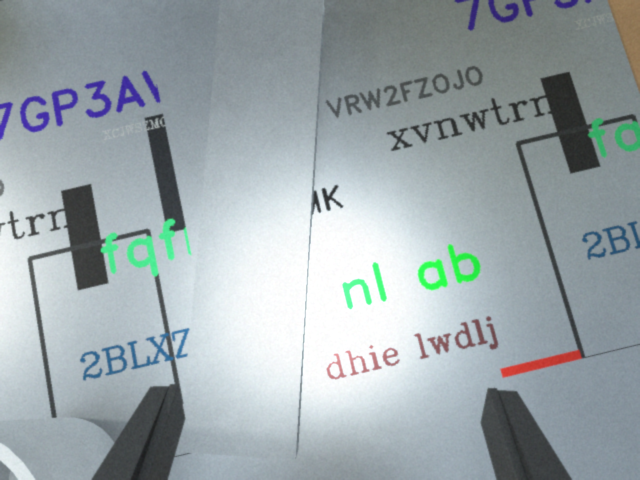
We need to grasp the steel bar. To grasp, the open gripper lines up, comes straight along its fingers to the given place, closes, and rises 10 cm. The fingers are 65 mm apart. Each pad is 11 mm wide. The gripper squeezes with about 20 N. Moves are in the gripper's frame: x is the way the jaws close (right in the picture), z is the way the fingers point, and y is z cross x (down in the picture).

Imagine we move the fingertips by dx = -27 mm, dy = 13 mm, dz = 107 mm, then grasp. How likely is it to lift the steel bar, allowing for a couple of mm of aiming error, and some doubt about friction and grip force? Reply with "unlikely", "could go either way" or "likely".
likely

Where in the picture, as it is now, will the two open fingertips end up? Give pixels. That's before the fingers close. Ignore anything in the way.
(181, 216) and (346, 217)

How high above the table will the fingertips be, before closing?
12 mm

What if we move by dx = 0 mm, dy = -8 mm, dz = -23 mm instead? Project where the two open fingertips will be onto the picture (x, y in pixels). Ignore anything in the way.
(146, 469) and (519, 475)

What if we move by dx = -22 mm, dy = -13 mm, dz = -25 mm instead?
(4, 458) and (393, 464)

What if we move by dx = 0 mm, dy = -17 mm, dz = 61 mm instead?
(223, 200) and (444, 201)

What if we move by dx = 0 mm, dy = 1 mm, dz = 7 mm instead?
(190, 382) and (475, 386)

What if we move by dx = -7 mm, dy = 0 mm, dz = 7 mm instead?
(161, 377) and (447, 381)

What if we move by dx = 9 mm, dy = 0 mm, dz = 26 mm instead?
(239, 324) and (494, 327)
